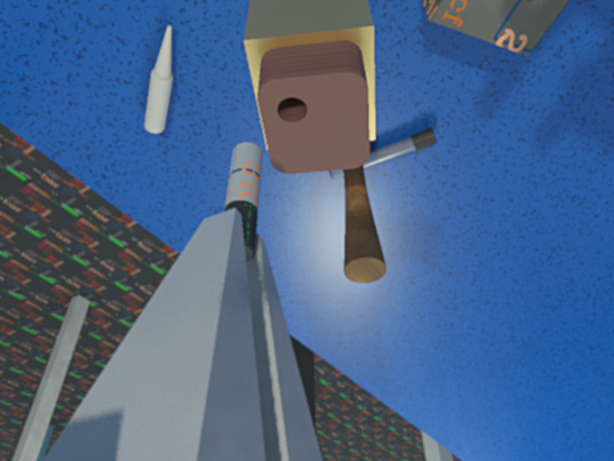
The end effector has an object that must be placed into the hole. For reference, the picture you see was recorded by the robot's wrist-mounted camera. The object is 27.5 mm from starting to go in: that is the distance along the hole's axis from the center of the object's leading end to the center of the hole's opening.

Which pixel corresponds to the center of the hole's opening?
[292, 110]

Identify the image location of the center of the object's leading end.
[247, 153]

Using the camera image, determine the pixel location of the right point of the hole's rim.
[307, 111]

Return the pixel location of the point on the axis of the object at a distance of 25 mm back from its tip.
[242, 205]

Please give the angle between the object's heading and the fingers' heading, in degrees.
0.0 deg

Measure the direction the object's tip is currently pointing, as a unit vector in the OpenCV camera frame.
[0.00, -0.73, 0.68]

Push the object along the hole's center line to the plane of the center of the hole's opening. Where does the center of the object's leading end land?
[252, 107]
